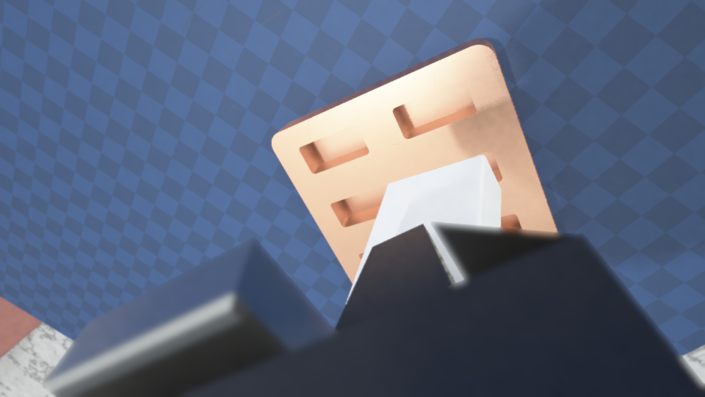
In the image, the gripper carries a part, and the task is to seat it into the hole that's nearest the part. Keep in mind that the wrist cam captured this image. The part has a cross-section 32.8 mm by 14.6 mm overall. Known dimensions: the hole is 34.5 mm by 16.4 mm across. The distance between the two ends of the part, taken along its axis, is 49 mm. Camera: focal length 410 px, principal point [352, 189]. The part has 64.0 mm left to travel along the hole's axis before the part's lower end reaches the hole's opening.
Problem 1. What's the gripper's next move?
Swing the part's back end 10° towards the camera, pivoting on its leading end. Shift the part 8.5 mm left and 2.8 mm towards the camera. Then slide it straight in.
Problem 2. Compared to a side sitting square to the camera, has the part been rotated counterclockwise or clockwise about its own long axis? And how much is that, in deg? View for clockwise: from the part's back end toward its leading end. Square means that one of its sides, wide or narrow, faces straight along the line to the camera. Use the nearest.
33° counterclockwise
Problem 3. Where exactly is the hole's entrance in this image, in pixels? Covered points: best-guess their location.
[433, 111]
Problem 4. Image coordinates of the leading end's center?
[442, 187]
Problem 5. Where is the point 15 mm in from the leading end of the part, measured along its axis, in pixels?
[436, 219]
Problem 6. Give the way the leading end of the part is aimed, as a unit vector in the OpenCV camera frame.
[0.28, -0.61, 0.74]
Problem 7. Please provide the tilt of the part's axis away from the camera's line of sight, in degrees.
38
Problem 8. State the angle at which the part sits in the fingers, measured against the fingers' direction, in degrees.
18
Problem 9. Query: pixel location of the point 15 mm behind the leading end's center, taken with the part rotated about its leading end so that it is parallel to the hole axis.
[438, 212]
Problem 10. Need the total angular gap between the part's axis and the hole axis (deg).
10
